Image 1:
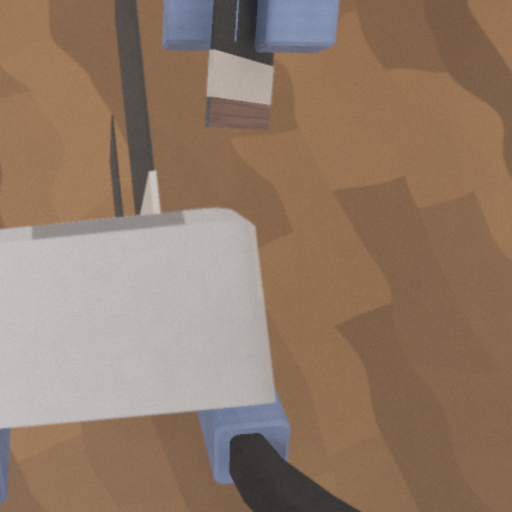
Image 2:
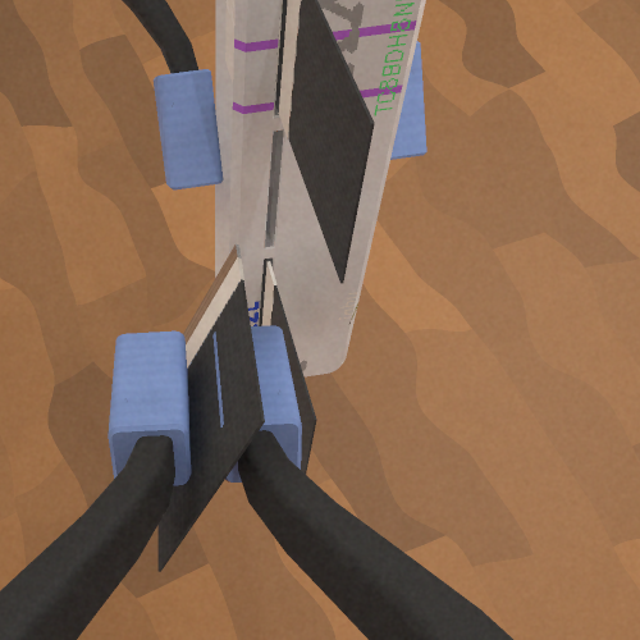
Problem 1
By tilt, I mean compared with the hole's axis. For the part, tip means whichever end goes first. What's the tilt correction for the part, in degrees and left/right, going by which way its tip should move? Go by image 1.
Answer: 10° right
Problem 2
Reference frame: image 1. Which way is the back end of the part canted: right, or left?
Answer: It's canted right.
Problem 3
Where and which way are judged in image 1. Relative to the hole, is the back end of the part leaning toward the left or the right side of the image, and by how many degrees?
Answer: Toward the right side, 10 degrees
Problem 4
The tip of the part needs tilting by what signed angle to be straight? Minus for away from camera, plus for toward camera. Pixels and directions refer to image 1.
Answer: +18°
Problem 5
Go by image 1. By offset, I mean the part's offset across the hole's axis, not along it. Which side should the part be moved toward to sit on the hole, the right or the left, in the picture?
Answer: left
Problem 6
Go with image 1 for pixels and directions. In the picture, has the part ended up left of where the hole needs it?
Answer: No
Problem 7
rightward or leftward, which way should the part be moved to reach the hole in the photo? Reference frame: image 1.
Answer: leftward
